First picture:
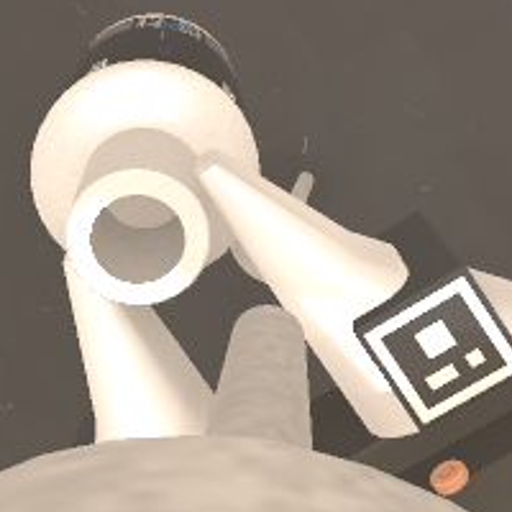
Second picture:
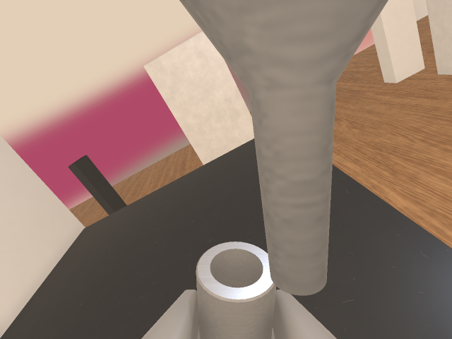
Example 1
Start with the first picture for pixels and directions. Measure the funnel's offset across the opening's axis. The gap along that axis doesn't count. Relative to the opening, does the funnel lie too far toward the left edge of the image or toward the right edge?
It lies too far toward the right edge.

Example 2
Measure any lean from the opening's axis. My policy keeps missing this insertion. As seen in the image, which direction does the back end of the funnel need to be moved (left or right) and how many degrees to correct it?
Right, 8 degrees

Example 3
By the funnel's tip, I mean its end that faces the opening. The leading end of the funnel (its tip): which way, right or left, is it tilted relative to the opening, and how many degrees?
Right, 8°

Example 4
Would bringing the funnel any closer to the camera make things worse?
No

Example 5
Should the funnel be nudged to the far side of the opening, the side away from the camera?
No

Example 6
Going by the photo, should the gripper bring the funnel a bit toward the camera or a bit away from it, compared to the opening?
A bit toward the camera, 8.5 mm.
